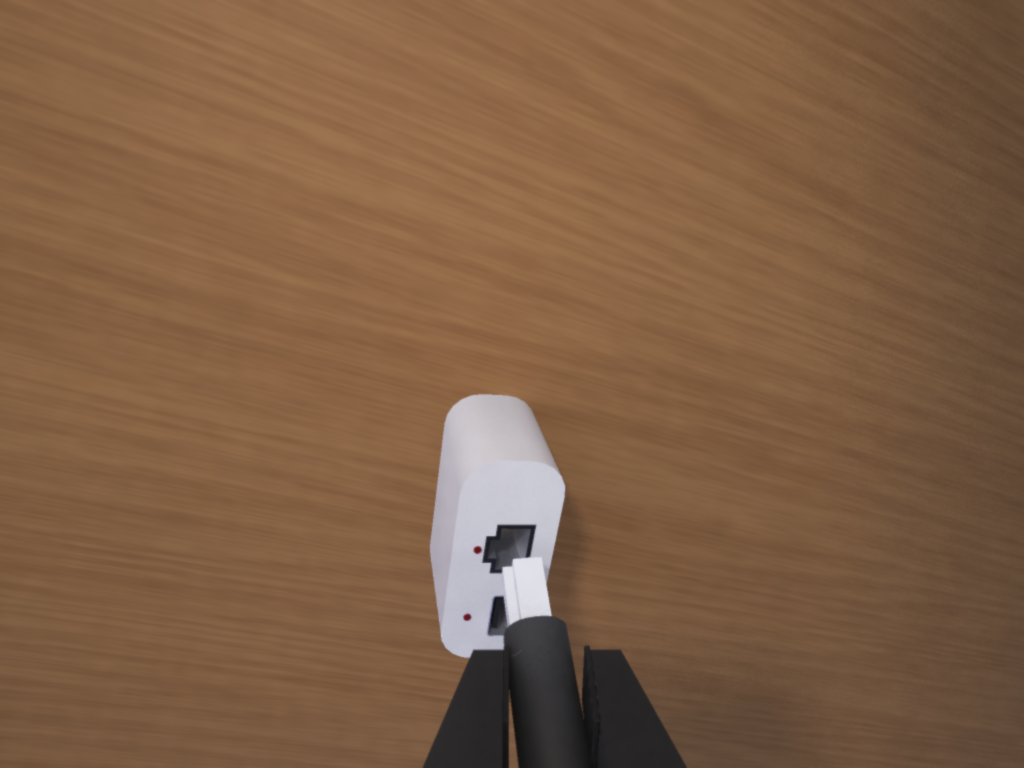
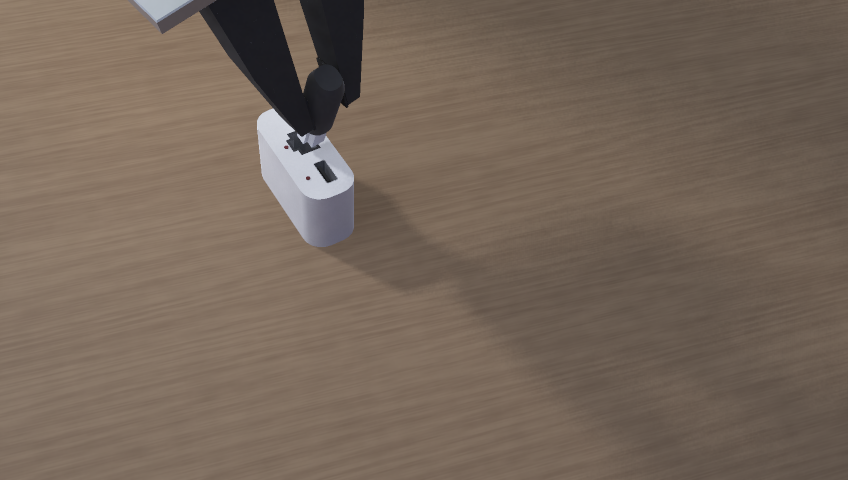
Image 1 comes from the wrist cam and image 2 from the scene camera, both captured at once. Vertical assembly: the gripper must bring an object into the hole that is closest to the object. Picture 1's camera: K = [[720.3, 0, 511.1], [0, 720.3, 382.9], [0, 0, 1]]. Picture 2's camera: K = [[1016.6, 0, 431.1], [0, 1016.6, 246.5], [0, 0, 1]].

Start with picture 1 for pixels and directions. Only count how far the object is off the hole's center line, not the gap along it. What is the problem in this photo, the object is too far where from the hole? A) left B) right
B

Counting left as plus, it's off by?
-1 mm

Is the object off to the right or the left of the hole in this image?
The right

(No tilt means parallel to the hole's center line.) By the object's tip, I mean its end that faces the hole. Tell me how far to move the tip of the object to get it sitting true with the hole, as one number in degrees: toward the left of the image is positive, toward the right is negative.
7°

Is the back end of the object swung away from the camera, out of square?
Yes

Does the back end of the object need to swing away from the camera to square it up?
No

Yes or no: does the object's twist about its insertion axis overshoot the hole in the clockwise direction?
No

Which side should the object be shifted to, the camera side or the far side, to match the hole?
The camera side, 3 mm.

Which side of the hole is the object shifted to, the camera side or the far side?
The far side, 3 mm.
